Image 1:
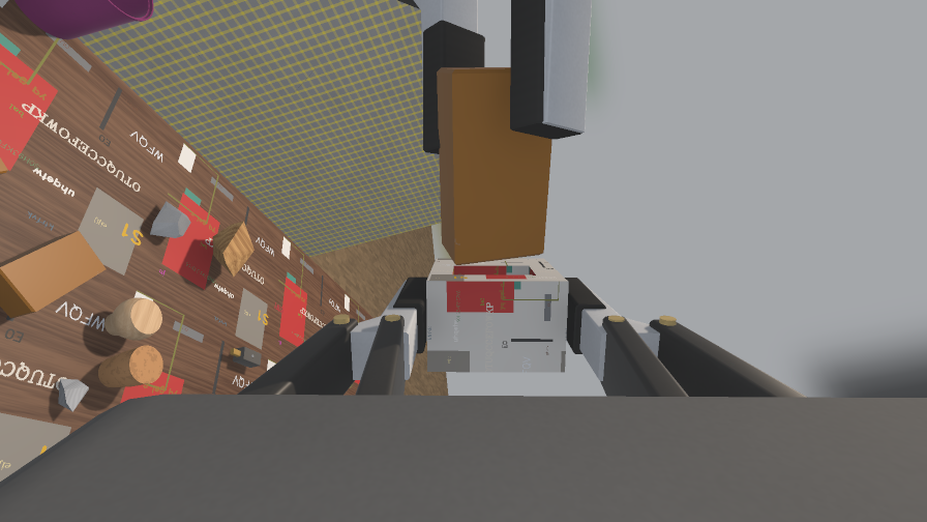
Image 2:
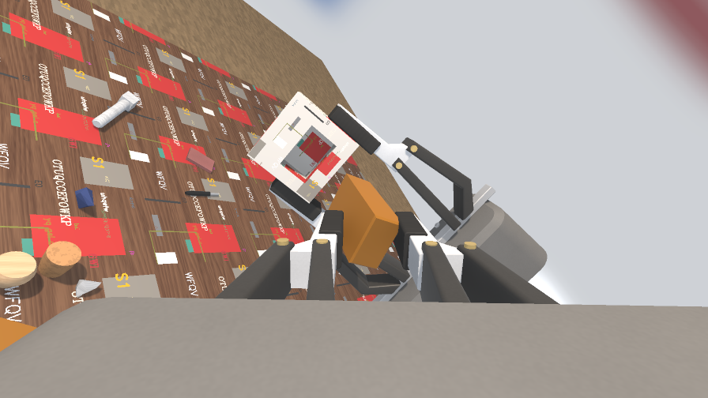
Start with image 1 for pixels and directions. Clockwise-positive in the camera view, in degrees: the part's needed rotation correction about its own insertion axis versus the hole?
16°
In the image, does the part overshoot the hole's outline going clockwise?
No.
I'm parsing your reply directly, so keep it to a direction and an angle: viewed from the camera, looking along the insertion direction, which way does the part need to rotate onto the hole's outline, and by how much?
clockwise 16°
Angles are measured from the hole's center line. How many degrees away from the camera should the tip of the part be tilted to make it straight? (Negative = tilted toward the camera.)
-15°
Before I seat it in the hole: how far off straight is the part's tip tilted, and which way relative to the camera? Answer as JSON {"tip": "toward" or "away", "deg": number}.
{"tip": "away", "deg": 15}
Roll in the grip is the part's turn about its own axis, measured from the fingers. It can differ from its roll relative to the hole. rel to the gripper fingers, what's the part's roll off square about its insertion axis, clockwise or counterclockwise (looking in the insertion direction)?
clockwise
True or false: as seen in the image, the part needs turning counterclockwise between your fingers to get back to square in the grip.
True
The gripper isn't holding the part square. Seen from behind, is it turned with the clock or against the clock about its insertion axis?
It's turned with the clock.
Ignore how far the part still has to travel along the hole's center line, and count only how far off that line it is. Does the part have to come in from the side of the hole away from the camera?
No
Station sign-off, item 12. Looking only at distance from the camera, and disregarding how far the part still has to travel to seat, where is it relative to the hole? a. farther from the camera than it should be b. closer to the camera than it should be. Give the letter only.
b
